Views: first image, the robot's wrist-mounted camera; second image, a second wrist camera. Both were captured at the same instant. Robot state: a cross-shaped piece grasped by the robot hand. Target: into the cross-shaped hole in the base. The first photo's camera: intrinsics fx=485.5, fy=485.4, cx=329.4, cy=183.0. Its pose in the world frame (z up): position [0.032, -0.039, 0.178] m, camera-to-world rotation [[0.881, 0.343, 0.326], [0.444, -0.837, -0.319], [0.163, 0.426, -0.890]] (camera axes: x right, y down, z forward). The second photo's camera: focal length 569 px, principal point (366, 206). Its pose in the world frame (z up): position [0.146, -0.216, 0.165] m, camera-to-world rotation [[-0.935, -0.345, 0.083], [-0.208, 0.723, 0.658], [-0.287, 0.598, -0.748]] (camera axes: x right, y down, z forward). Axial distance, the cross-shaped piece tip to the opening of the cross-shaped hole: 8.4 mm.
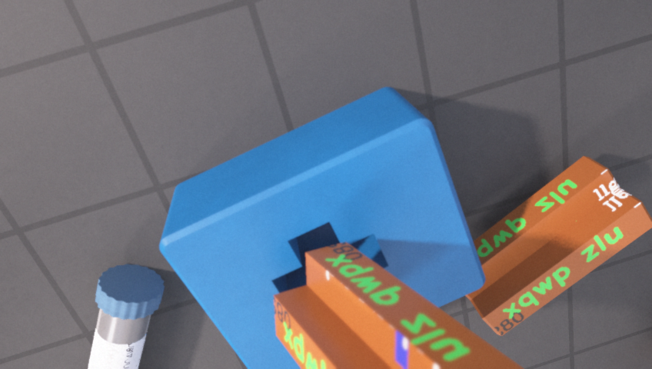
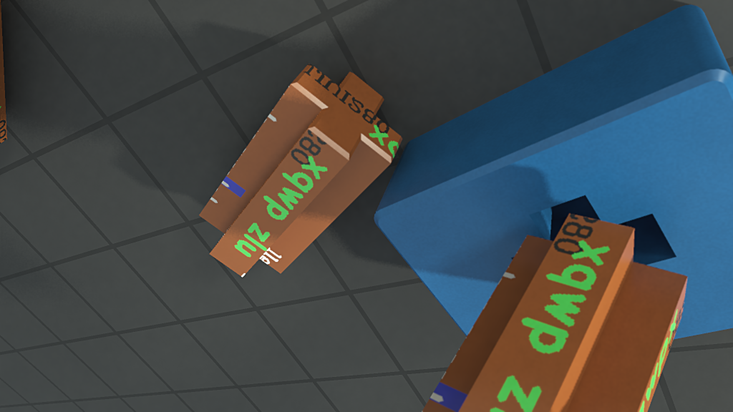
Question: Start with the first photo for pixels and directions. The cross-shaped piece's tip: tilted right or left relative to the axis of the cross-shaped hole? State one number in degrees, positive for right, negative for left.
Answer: -20.8
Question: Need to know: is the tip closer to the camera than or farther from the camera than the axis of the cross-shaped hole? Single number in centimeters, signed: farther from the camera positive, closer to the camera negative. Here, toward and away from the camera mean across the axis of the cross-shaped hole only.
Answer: 0.26
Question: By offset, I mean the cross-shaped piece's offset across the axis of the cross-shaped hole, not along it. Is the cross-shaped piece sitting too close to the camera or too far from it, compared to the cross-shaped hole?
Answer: Too far
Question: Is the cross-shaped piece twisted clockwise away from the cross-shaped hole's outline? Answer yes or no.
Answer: Yes
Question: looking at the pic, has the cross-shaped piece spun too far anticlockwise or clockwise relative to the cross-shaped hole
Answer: clockwise
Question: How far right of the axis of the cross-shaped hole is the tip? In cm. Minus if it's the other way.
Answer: -0.38
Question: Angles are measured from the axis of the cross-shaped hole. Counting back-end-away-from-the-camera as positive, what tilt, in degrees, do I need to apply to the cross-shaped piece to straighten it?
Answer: 3.0 degrees
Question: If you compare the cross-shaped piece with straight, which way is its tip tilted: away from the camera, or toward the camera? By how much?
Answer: Away from the camera, 3.0 degrees
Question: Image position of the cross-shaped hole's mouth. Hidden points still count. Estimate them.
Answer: (331, 273)
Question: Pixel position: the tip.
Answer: (325, 297)
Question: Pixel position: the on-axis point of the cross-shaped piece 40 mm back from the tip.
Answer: (398, 366)
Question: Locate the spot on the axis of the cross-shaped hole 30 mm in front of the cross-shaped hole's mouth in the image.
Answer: (348, 333)
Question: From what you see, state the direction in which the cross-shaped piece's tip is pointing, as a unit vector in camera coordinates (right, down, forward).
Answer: [-0.49, -0.26, 0.83]
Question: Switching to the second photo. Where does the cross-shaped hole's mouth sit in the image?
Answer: (589, 257)
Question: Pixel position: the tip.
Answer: (602, 270)
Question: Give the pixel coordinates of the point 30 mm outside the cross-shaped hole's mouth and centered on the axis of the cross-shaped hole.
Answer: (590, 344)
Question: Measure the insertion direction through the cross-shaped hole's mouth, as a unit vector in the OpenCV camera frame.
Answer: [0.29, -0.60, 0.75]
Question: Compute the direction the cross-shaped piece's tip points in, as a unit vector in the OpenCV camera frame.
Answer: [0.55, -0.66, 0.51]
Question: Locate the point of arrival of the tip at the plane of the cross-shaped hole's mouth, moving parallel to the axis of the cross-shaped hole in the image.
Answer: (602, 248)
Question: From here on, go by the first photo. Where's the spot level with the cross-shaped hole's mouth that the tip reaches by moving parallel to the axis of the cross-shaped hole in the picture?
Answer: (322, 281)
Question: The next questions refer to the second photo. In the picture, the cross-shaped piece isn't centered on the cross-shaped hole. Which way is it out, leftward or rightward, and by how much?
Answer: Rightward, 3.2 mm
